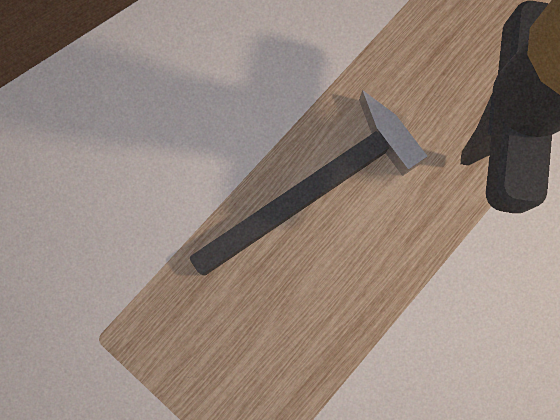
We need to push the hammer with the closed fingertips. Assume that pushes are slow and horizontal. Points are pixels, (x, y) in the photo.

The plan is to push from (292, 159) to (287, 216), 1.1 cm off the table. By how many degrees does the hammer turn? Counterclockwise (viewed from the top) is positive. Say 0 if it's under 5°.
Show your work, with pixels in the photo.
In the photo, it goes mostly down.
The center of mass is at (378, 146).
The push's line passes left of the center of mass.
Pushing down, left of the center of mass, turns it counterclockwise.
Answer: 12
